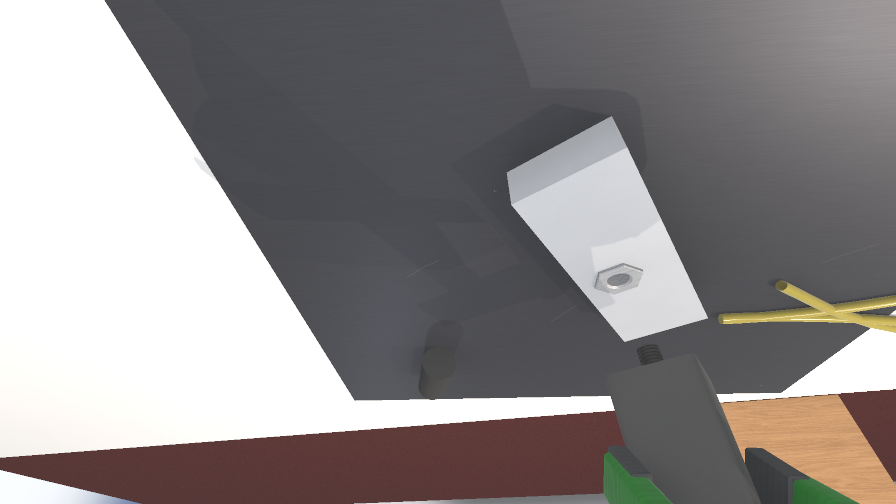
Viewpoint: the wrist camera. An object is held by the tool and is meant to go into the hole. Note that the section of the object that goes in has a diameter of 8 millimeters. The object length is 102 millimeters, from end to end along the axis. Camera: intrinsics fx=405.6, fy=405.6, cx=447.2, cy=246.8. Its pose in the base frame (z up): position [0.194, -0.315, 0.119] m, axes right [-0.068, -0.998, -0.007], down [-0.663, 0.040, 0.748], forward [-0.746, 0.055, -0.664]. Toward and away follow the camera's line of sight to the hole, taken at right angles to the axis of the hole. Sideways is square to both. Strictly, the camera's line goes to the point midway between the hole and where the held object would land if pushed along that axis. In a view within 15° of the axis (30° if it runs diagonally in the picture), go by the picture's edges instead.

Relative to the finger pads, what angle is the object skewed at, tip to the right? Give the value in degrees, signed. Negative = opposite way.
-1

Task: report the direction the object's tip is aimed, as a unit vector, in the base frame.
[0.00, 0.01, -1.00]

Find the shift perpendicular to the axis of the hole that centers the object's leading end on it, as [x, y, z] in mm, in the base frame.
[2.9, 3.3, 0.0]

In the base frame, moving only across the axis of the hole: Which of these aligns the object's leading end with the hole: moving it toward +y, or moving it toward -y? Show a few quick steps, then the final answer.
Move to the right ≈ -1.8 mm, along [0.41, -0.91, 0.00]
Move further from the camera ≈ -3.9 mm, along [-0.91, -0.41, 0.00]
y: -1.8 × -0.91 + -3.9 × -0.41 = 3.2 mm
Final answer: +y

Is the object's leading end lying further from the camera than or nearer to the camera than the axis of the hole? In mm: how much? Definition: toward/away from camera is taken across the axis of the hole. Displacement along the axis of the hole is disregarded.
3.9 mm further

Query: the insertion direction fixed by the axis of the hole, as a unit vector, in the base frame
[0.00, 0.00, -1.00]

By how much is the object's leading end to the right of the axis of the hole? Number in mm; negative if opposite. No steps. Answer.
1.8

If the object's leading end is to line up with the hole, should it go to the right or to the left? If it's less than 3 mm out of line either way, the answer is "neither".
neither

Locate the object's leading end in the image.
(647, 348)

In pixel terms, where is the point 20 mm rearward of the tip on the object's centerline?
(666, 402)

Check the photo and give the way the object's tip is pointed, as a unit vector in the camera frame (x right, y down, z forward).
[0.00, -0.75, 0.66]

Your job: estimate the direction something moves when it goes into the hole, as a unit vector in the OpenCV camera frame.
[0.01, -0.75, 0.66]

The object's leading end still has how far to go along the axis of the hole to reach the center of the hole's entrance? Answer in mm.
28.3 mm

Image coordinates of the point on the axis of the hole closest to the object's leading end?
(640, 344)

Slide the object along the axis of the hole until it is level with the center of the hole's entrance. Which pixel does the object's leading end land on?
(625, 285)
